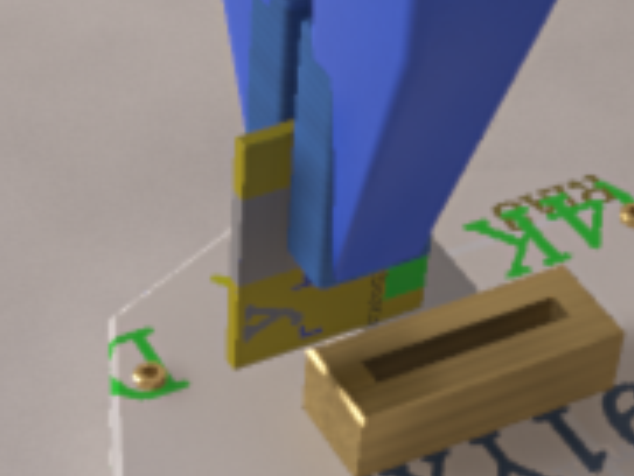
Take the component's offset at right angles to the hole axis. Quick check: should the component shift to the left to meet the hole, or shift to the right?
It should shift to the right.
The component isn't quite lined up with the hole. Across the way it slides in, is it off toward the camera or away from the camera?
toward
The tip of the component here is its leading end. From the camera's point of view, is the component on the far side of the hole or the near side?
The near side
